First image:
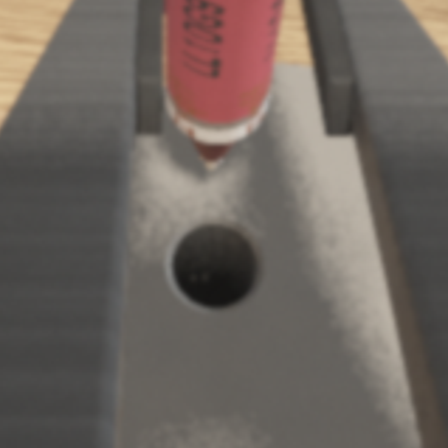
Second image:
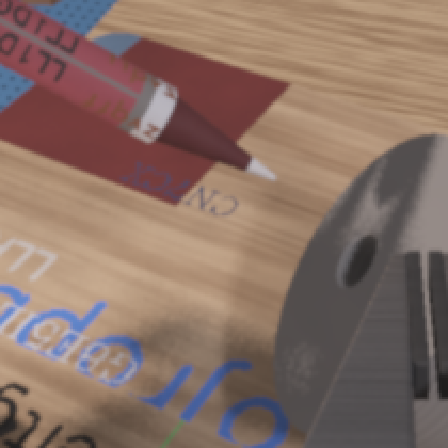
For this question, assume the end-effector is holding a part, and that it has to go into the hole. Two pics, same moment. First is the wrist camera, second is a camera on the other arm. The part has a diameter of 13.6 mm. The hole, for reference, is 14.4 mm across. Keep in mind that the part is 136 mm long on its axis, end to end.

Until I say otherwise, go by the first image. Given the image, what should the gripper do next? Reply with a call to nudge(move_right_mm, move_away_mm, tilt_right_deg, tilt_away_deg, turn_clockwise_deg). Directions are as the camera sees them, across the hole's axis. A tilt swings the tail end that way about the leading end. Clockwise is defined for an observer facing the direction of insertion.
nudge(3.5, -7.4, 2, 0, 0)
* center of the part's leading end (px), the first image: [210, 165]
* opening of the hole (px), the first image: [214, 264]
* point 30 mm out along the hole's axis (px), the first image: [225, 214]
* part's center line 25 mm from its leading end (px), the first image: [215, 108]
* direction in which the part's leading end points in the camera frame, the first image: [0.01, 0.44, 0.90]
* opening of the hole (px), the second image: [356, 259]
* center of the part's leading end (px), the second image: [274, 178]
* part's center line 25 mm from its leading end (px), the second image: [182, 127]
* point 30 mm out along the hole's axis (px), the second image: [257, 206]
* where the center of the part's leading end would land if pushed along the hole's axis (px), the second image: [367, 229]
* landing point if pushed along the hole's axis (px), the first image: [202, 217]
